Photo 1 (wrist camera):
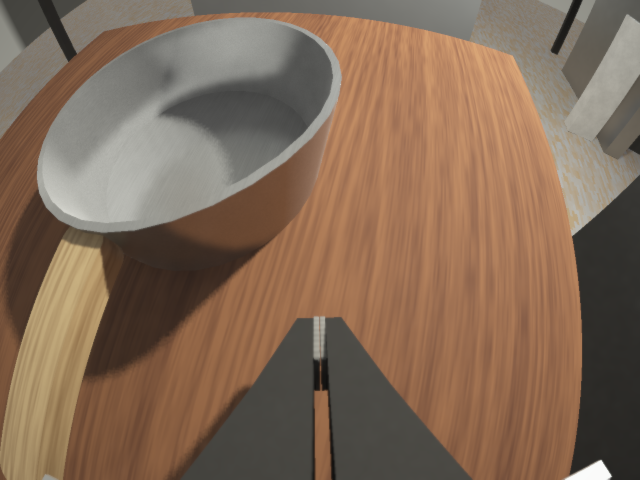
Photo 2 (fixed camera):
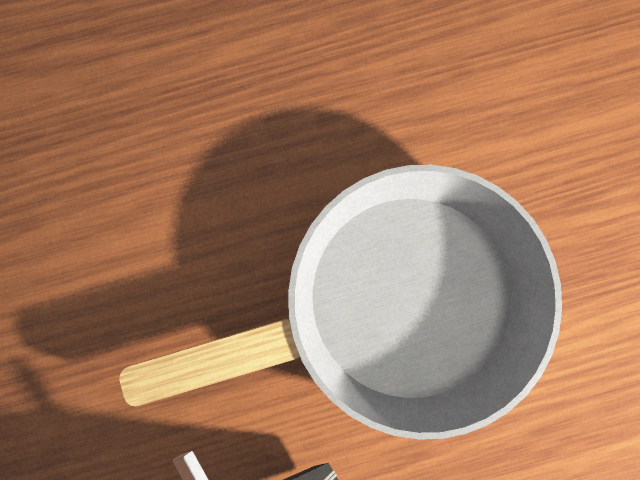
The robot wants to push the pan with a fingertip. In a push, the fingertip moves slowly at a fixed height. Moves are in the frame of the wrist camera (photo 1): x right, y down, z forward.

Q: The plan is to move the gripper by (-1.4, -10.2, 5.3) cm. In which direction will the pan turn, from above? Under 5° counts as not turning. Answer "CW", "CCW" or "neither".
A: CCW

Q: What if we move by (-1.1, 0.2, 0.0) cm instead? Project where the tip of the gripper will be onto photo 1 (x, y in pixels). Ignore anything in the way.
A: (287, 338)

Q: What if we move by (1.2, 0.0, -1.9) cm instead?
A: (362, 350)

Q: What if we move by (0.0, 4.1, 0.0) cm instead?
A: (319, 431)

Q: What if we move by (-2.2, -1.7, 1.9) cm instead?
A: (264, 276)
